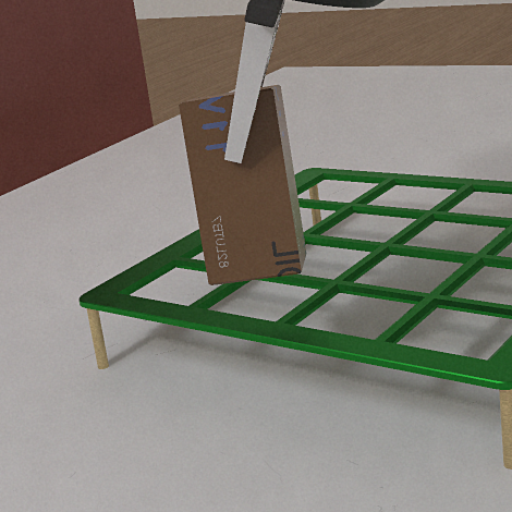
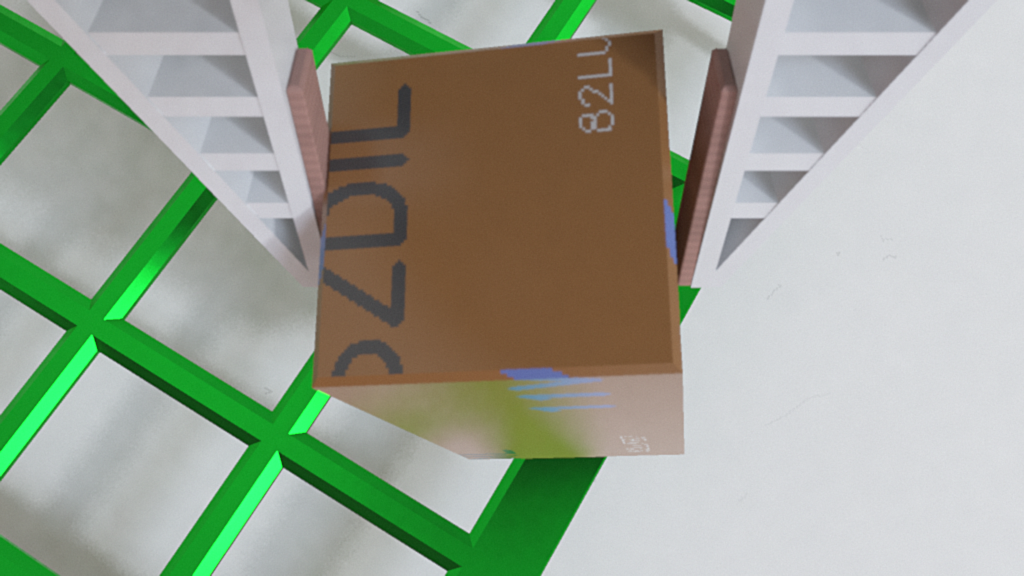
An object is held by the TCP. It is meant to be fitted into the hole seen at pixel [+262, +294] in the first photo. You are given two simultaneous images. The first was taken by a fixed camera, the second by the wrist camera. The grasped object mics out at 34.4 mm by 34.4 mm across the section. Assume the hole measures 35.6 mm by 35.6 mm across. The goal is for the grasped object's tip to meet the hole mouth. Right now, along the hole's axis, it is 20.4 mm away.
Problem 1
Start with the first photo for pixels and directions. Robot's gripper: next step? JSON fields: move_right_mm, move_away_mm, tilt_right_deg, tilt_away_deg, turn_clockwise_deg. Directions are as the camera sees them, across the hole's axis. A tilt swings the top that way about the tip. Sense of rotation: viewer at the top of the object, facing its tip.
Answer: {"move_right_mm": -0.1, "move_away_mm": 24.1, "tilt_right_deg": 1, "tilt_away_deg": -11, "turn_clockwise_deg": 31}
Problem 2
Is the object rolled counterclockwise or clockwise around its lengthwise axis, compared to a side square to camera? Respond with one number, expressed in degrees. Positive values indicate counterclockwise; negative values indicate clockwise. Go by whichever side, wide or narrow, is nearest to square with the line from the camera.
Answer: -7
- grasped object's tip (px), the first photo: (259, 270)
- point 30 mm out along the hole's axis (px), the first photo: (253, 226)
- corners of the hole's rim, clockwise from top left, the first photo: (201, 305), (252, 273), (322, 283), (274, 318)
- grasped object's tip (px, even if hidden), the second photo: (572, 352)
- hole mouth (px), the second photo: (437, 397)
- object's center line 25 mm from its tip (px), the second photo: (551, 314)
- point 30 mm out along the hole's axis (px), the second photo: (422, 354)
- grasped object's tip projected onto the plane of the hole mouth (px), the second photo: (566, 381)
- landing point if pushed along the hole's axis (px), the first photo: (266, 319)
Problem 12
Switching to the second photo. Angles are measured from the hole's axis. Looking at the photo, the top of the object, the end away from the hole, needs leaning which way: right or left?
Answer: right
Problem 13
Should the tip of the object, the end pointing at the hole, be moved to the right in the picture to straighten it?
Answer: No
